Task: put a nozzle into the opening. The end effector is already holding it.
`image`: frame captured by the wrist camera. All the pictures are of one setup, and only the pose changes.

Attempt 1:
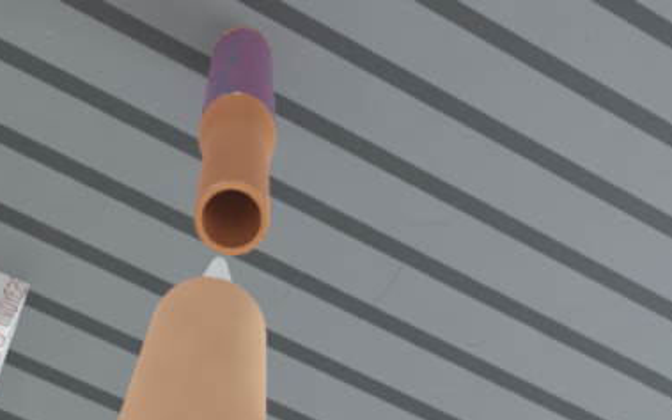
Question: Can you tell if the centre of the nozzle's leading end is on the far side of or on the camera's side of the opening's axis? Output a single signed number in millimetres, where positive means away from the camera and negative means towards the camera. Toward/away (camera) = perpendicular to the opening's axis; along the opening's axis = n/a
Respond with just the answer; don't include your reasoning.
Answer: 3.3
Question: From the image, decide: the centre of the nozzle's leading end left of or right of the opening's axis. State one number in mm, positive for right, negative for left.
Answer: -1.4

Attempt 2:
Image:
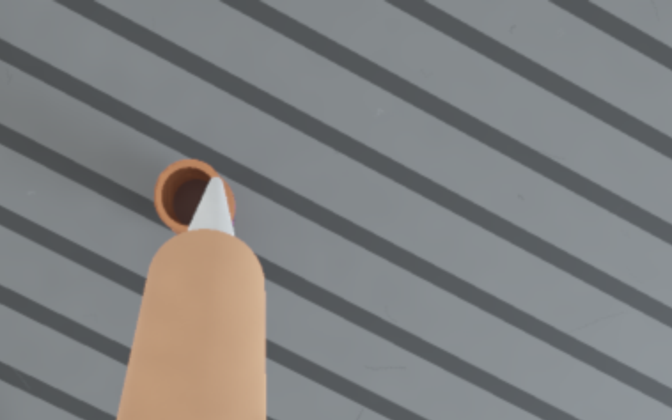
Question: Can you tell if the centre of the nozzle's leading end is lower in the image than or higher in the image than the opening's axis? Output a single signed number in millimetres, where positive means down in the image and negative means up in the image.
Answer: -1.1
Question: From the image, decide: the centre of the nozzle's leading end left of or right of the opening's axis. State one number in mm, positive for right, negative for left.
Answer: 5.0

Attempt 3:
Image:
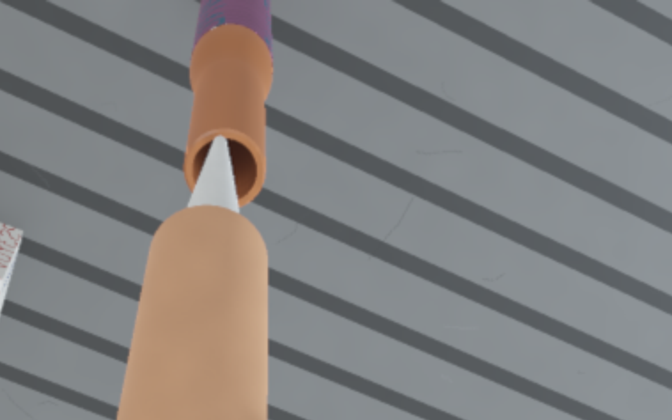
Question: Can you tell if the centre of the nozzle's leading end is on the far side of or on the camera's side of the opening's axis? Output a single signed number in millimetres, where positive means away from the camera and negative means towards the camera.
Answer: -4.7
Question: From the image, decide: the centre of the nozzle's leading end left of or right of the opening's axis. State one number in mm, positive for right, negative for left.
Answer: -1.0

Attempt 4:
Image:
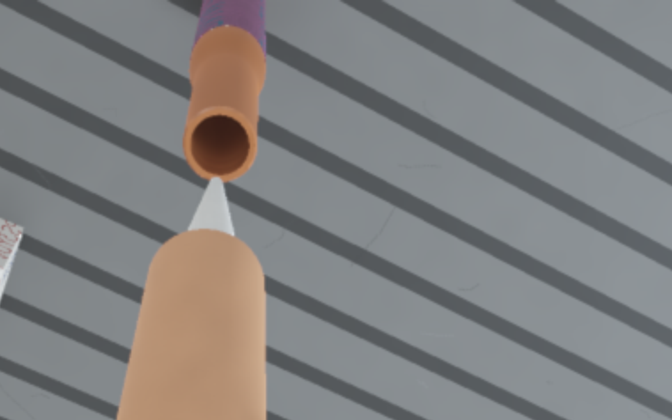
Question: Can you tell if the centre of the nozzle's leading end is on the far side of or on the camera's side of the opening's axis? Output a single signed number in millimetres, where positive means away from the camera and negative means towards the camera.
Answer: 0.0
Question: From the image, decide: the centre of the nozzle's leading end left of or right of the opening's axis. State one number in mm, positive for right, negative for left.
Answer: 0.0

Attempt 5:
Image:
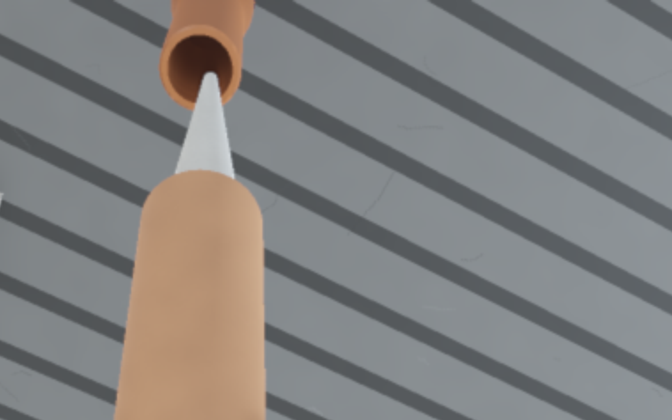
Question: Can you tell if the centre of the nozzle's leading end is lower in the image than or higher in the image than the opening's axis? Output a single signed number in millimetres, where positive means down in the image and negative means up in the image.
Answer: -0.8
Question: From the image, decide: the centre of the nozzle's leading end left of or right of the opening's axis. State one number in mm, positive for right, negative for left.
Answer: 1.9

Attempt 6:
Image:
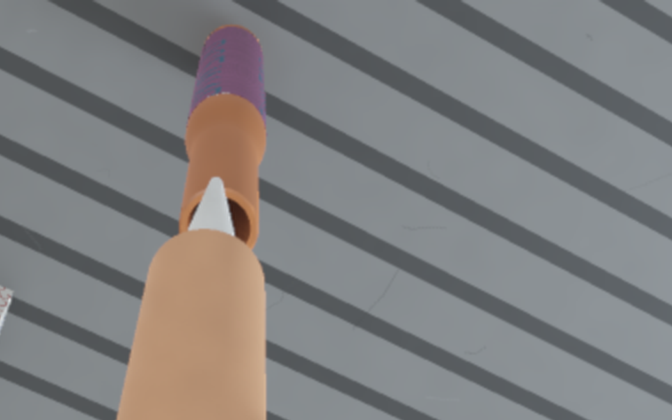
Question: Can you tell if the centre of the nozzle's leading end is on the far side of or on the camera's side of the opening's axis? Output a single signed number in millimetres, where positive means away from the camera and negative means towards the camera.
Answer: -7.0
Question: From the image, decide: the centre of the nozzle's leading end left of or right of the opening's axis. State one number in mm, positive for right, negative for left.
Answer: -1.0
